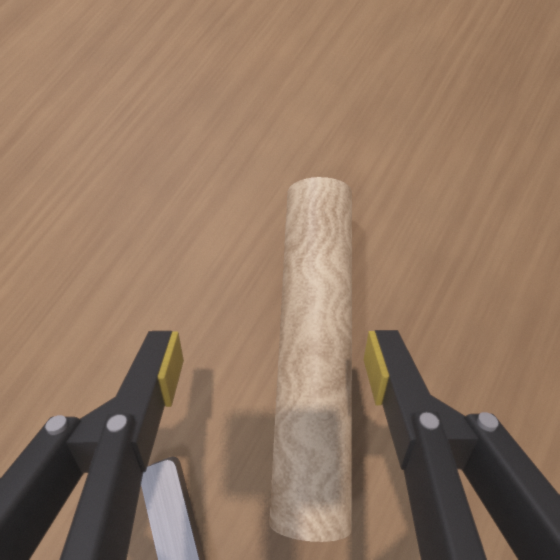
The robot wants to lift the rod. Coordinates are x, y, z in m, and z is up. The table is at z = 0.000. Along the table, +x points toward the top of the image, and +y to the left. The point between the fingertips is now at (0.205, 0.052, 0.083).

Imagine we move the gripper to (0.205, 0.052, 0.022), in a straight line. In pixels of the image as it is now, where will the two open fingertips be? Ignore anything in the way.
(210, 358) and (337, 358)

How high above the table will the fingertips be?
0.022 m

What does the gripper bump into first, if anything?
The rod

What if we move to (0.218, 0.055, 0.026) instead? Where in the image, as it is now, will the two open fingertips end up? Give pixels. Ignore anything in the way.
(205, 332) and (333, 331)

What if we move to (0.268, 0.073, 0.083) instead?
(140, 183) and (304, 184)

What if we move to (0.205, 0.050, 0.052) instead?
(205, 355) and (354, 354)

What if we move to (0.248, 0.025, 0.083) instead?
(262, 232) and (430, 232)
